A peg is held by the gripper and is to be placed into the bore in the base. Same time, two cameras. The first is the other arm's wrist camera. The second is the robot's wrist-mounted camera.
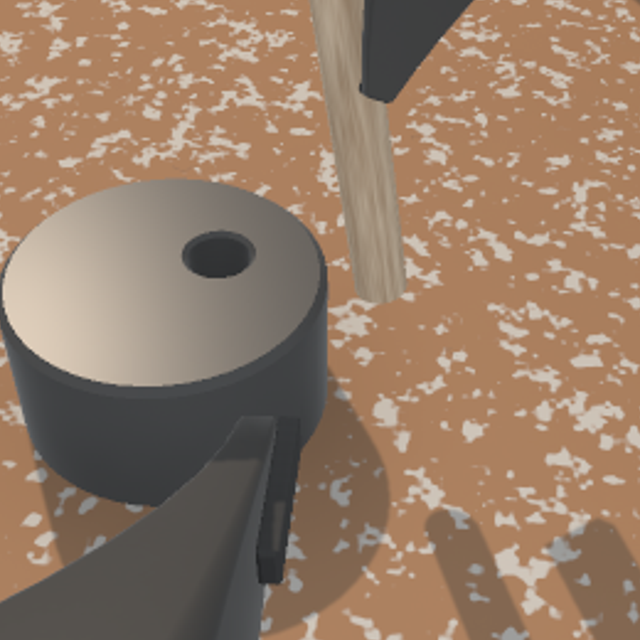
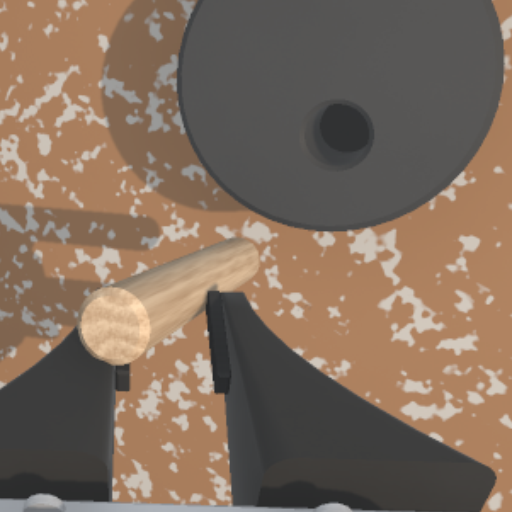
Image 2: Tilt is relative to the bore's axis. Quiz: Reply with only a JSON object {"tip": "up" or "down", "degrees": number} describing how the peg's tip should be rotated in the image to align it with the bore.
{"tip": "up", "degrees": 8}

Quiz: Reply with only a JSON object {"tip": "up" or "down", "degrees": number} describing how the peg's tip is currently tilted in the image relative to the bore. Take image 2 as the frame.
{"tip": "down", "degrees": 8}

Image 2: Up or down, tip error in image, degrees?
Down 8°

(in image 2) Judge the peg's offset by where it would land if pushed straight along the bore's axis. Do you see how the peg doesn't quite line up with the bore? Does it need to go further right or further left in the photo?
It needs to go further right.

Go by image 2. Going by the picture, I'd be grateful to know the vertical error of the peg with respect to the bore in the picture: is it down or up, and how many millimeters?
Down, 33.1 mm
